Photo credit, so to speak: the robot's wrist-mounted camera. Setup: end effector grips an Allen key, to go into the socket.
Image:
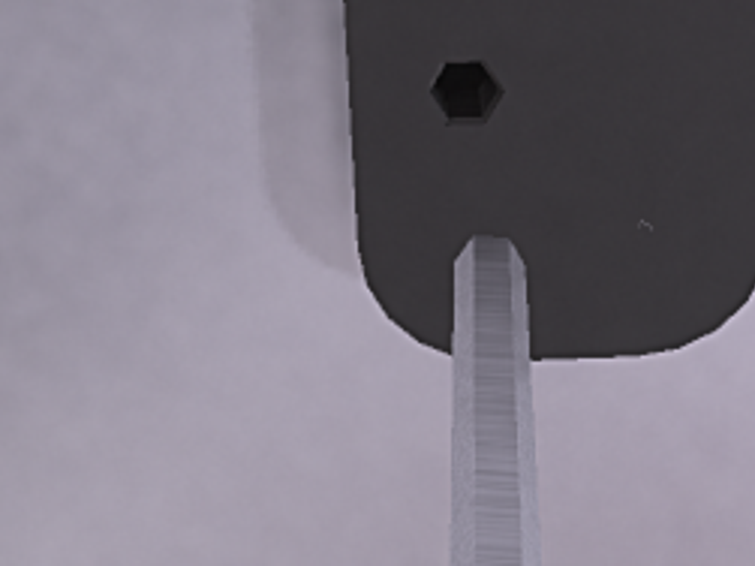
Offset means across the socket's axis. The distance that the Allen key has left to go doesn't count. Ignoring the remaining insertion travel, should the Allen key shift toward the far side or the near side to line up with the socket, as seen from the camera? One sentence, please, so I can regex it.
It should shift toward the far side.
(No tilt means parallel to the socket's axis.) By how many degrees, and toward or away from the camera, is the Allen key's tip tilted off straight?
2 degrees, away from the camera.
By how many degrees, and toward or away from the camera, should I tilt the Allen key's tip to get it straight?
2 degrees, toward the camera.
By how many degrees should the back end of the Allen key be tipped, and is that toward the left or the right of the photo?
3°, toward the right.
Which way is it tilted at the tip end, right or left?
right
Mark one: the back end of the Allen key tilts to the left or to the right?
left
